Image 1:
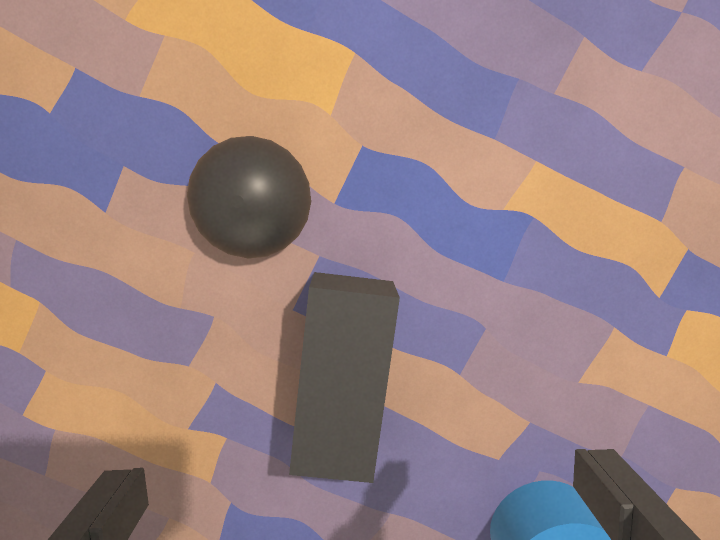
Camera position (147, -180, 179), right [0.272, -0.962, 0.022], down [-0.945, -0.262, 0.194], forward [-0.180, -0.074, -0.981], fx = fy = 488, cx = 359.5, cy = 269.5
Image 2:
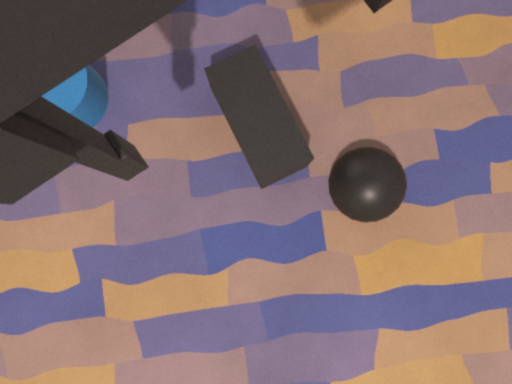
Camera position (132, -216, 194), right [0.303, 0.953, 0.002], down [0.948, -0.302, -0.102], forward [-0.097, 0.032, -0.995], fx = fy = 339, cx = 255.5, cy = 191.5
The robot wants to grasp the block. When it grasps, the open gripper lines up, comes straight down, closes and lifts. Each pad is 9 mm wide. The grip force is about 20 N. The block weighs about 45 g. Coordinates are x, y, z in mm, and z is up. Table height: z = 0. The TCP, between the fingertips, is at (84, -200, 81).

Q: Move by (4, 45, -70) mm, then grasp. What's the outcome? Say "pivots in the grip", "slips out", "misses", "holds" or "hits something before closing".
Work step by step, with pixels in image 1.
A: Open fingertips: (103, 323) and (371, 313)
Their height above the table: 11 mm
Way in: a finger hits the block at (379, 337).
Answer: hits something before closing

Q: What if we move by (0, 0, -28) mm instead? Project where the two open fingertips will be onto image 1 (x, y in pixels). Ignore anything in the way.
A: (187, 422) and (528, 408)

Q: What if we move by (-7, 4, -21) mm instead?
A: (159, 456) and (515, 441)

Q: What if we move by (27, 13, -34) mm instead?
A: (169, 315) and (510, 303)

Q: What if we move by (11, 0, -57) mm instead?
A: (223, 349) and (507, 338)

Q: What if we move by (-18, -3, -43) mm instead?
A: (200, 450) and (499, 438)

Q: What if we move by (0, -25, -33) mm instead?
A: (278, 434) and (601, 421)
